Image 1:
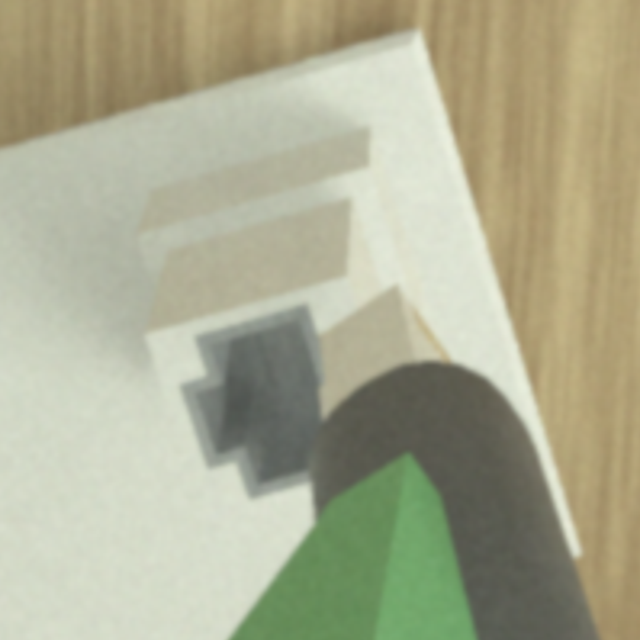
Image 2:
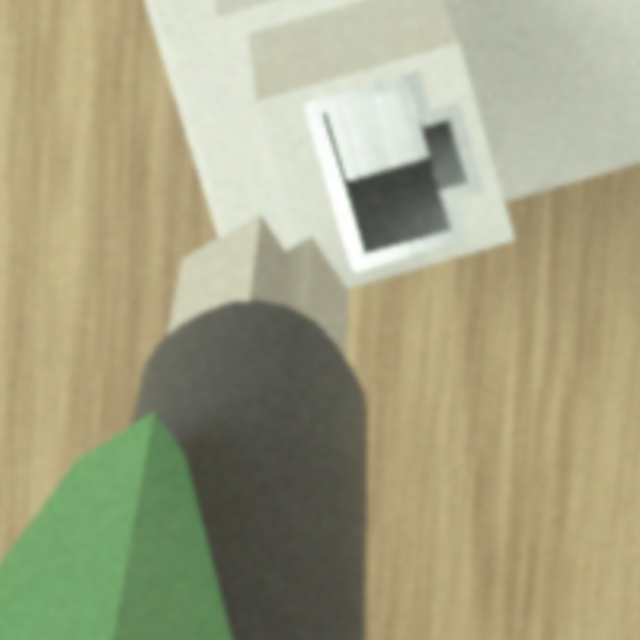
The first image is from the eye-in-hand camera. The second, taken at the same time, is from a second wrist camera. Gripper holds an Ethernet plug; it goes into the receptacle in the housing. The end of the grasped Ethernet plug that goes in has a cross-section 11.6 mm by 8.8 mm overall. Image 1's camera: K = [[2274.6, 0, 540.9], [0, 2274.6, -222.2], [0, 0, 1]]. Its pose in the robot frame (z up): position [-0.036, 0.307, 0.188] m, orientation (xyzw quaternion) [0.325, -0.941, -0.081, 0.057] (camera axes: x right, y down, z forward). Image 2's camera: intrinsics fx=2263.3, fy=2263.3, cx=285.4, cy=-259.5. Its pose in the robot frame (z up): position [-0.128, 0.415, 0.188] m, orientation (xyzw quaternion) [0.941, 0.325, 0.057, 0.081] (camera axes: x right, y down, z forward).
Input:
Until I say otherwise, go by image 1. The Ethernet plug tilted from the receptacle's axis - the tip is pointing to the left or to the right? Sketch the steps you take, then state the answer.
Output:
Tip at (402, 369)
10 mm back along its center line: (416, 432)
If it were straight, that would be at (401, 436)
The difference has a component of 14.3 px to the right
At about 14.97 px/mm, that's 14.3 / 14.97 = 1.0 mm
Its rear end leans asin(1.0 / 10) = 6° that way, so its tip points to the left
Answer: left

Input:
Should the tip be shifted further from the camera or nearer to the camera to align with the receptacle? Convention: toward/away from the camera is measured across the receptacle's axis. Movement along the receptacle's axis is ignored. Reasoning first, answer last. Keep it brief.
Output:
Image 1: tip at (402, 369), receptacle at (278, 402)
Image 2: tip at (265, 299), receptacle at (386, 171)
Let g be the gap along the axis, d the offset away from image 1's camera, and s the offset to the right in image 1
s ≈ 8.9 mm
In image 1 it looks -3.1 mm out along the axis: 0.44 g + 0.89 d - 0.05 s = -3.1
In image 2 it looks 6.5 mm out along the axis: 0.38 g - 0.87 d - 0.3 s = 6.5
Solving: g = 8.1 mm, d = -7.0 mm
Answer: further

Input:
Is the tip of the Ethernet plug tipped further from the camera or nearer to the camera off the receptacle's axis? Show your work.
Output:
Tip at (402, 369)
10 mm back along its center line: (416, 432)
If it were straight, that would be at (401, 436)
The difference has a component of 4.2 px nearer to the camera
At about 13.9 px/mm, that's 4.2 / 13.9 = 0.3 mm
Its rear end leans asin(0.3 / 10) = 2° that way, so its tip points further from the camera
Answer: further

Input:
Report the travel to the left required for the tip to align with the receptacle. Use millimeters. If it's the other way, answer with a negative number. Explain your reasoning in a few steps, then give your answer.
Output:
Tip at (402, 369), receptacle at (278, 402)
Gap along the axis ≈ 8.1 mm
Pushed straight in, it lands at (403, 321)
Its miss has a component of 119.0 px to the right
Scale that way ≈ 13.41 px/mm
Offset = 119.0 / 13.41 = 8.9 mm
Answer: 8.9

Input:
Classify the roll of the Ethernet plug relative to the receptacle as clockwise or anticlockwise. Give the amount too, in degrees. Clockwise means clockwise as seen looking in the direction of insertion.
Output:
anticlockwise, 17 degrees

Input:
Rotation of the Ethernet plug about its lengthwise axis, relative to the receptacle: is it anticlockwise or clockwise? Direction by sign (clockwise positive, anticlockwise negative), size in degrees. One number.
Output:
-17
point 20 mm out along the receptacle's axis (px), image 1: (260, 540)
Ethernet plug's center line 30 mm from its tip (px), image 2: (238, 530)
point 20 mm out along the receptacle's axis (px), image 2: (416, 285)
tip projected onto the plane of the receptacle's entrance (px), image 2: (260, 252)

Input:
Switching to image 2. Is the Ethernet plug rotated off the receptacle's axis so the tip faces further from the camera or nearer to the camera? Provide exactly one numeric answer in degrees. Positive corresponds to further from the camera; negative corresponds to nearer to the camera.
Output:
0
